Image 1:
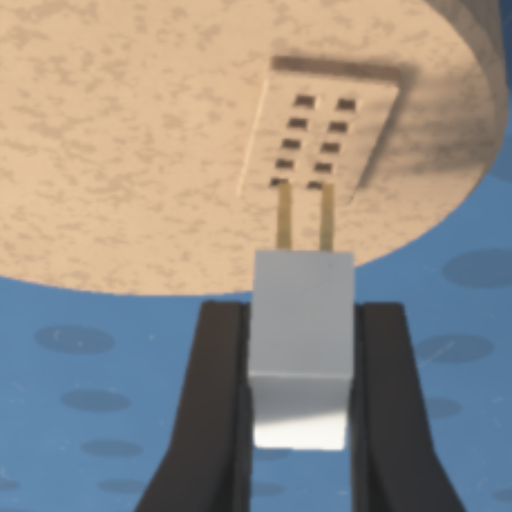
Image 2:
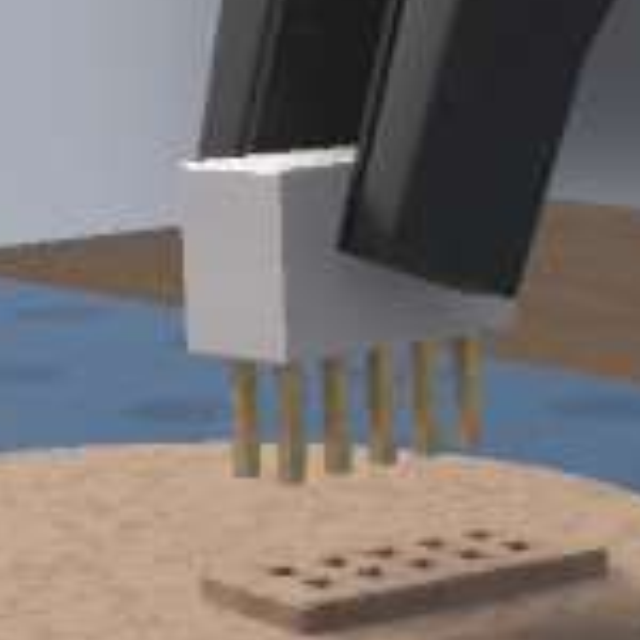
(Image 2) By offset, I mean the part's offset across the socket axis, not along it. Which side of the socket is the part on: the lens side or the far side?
the lens side

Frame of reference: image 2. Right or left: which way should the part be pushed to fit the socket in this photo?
It should be pushed to the right.
